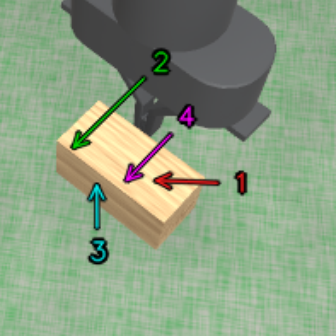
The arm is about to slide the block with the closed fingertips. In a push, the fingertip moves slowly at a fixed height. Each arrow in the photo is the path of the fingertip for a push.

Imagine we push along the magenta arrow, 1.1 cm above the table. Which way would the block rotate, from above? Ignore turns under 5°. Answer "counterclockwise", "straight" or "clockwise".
straight
